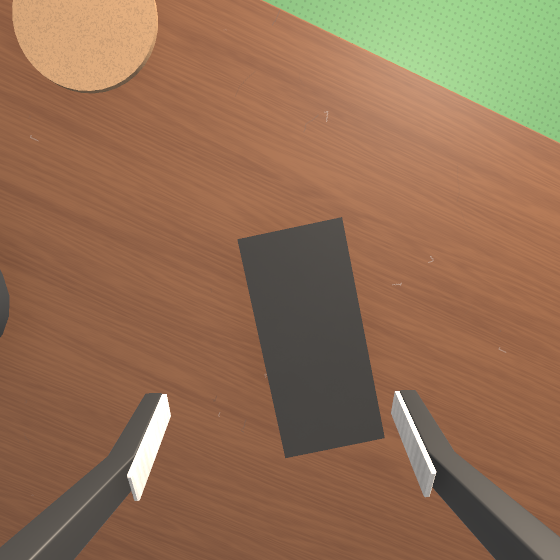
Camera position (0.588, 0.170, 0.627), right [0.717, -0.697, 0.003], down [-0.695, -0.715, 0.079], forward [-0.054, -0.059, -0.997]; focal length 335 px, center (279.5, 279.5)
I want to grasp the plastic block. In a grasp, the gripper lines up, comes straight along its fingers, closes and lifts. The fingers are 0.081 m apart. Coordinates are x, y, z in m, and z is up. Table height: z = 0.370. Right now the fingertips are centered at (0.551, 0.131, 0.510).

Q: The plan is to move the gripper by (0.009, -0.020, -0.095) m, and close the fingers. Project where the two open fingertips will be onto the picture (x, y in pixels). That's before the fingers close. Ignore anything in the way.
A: (249, 350) and (374, 349)

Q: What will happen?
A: It's held firmly, and lifts cleanly.
